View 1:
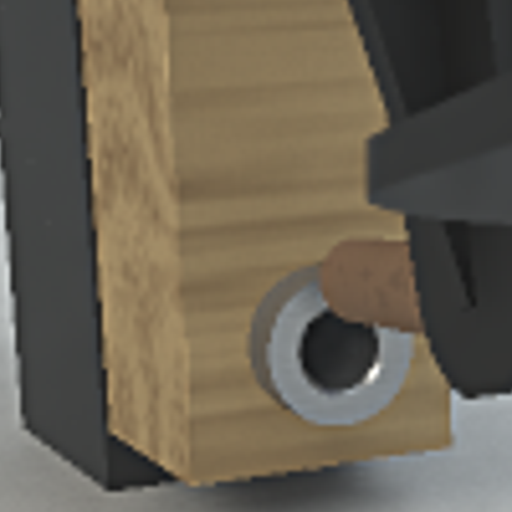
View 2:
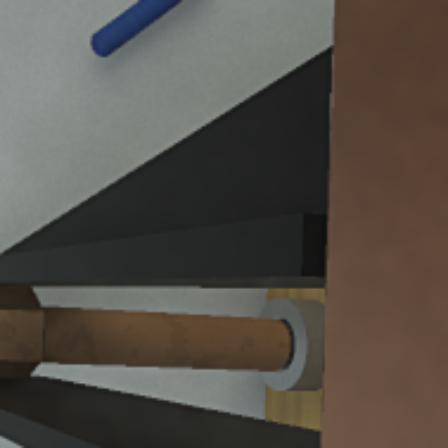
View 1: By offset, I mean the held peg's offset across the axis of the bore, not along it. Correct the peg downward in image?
Yes
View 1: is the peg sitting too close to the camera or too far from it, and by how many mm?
too close to the camera, 4.5 mm
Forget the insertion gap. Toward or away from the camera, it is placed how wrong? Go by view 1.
Too much toward the camera
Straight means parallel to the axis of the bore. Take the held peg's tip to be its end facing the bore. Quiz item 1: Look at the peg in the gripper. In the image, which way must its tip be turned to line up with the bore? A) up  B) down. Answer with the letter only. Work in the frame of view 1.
A
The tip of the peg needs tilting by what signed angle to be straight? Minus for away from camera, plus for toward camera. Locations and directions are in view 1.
+4°
